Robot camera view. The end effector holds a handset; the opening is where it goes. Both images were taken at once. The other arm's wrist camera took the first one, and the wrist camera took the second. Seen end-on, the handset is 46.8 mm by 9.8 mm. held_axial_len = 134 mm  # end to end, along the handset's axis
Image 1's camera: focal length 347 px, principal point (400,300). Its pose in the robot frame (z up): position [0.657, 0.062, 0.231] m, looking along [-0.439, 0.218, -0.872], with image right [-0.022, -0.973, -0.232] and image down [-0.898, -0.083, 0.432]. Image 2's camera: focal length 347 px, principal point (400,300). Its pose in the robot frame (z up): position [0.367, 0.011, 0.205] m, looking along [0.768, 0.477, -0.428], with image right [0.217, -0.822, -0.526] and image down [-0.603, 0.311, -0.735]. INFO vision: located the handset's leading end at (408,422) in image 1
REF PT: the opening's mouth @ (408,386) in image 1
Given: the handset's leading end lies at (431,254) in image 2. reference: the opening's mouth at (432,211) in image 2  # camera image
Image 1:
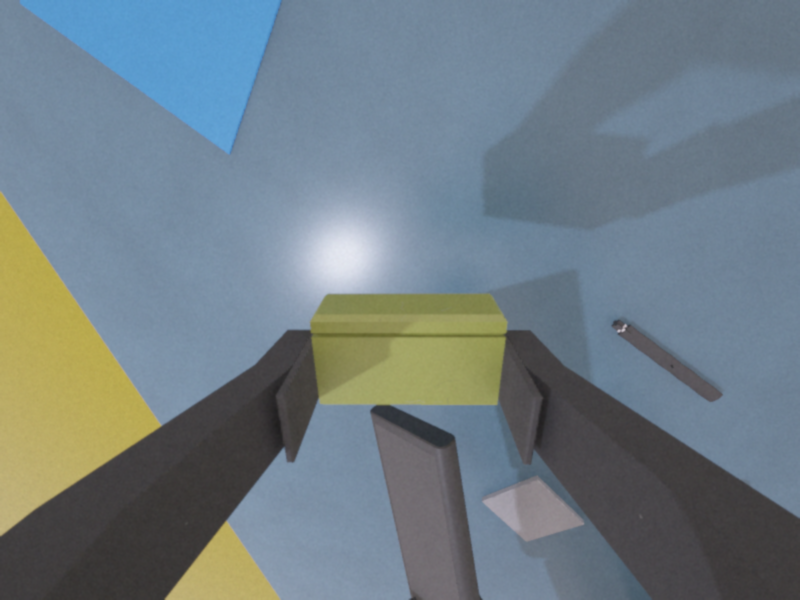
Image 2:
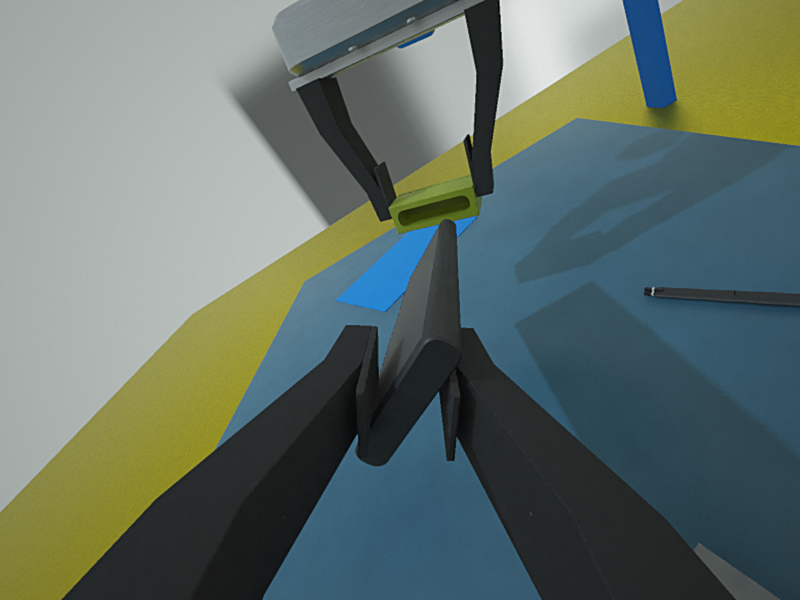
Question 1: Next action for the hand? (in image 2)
Tilt the handset's tail end 2° left and 12° to the far side, pivoting on its leading end. Turn it 46° clockwise, as seen from its tail end. Move the handset 10.0 mm left and 12.6 mm to the near side. Then push it straight in.
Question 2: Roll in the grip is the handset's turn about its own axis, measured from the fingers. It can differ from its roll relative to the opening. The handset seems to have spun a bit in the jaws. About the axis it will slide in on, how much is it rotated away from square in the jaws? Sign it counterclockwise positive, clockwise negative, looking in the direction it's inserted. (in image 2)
-26°
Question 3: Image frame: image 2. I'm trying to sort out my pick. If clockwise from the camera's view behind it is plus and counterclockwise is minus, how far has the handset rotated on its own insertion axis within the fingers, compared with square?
26°
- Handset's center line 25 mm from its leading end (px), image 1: (417,471)
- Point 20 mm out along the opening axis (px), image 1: (408,431)
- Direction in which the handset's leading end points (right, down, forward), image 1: [-0.17, -0.95, -0.25]
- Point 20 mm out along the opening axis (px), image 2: (426,223)
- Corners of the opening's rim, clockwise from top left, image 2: (395,212), (467,193), (471,211), (401,228)
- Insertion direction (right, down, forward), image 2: [0.25, -0.56, 0.79]
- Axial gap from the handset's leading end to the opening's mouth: 30.1 mm
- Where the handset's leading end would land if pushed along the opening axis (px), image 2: (439,234)
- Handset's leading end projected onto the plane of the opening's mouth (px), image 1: (408,360)
